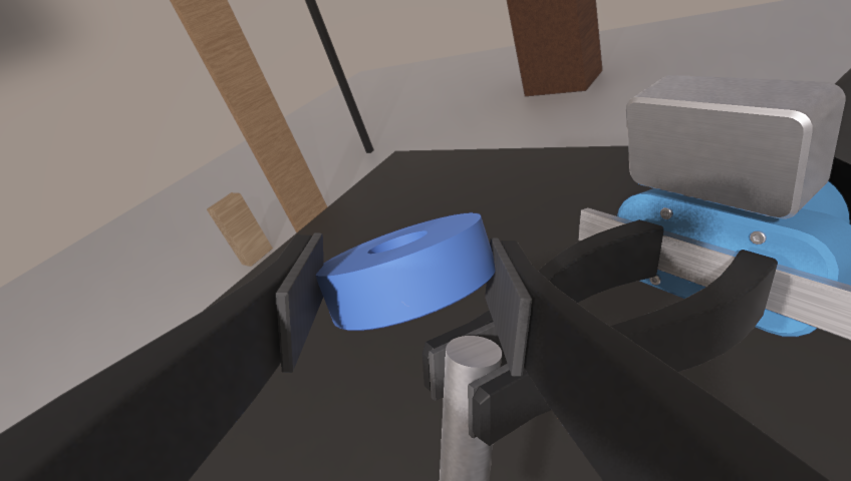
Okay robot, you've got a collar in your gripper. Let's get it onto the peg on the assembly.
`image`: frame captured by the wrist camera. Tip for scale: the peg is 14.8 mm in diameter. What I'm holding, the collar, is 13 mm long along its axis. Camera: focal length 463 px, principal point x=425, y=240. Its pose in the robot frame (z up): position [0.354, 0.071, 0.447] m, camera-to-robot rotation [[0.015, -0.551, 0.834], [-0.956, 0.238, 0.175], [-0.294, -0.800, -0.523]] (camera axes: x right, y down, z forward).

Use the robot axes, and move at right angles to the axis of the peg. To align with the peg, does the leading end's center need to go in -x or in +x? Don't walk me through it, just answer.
+x
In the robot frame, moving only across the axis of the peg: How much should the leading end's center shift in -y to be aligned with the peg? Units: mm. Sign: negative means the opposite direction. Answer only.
14.8
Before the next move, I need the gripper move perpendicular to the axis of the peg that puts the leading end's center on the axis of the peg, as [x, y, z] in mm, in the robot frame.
[2.7, -14.8, -5.6]
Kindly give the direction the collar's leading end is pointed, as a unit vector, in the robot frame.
[-0.37, -0.05, -0.93]
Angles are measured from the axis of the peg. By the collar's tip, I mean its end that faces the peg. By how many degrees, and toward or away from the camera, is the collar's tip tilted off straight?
9 degrees, toward the camera.
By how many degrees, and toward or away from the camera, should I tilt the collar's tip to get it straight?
9 degrees, away from the camera.
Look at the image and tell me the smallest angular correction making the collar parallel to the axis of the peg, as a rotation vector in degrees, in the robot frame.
[20, -8, -7]
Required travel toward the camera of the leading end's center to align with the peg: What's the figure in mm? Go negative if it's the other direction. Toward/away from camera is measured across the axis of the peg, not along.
-3.7
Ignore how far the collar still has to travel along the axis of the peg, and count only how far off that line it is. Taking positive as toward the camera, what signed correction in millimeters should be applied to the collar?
-3.7 mm
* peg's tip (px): x=473, y=350
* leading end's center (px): x=414, y=290
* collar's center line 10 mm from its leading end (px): x=401, y=252
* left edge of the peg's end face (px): x=445, y=349
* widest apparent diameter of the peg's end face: 56 px
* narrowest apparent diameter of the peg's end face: 31 px
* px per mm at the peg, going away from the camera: 2.1
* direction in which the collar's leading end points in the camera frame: [0.32, 0.93, 0.17]
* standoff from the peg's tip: 18.4 mm
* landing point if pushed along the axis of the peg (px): x=413, y=355
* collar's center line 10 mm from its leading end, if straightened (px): x=415, y=252
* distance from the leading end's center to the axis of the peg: 16.1 mm
